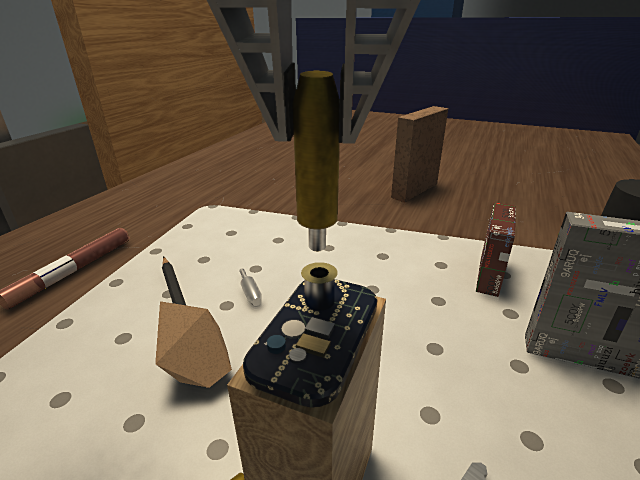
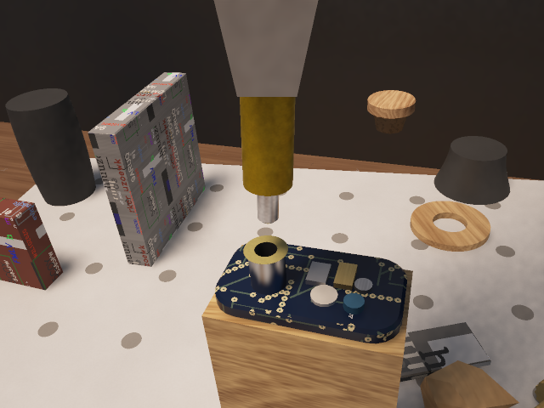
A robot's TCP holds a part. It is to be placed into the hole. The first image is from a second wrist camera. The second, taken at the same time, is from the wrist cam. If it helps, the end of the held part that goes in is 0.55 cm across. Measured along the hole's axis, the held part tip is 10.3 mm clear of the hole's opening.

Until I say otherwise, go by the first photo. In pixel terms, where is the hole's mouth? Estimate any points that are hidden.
(319, 272)
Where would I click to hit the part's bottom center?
(317, 248)
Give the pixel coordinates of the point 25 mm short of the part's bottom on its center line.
(317, 175)
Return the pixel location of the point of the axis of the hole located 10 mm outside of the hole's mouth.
(319, 246)
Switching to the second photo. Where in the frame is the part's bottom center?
(268, 219)
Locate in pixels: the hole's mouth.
(265, 249)
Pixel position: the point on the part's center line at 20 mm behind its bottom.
(267, 149)
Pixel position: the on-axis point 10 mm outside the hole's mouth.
(262, 219)
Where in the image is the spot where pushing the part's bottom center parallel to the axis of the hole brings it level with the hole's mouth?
(270, 250)
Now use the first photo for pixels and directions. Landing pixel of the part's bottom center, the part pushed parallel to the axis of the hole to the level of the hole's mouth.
(317, 274)
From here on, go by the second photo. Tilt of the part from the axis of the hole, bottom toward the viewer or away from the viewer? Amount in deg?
Toward, 1°
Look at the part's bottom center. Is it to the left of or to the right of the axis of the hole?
Right
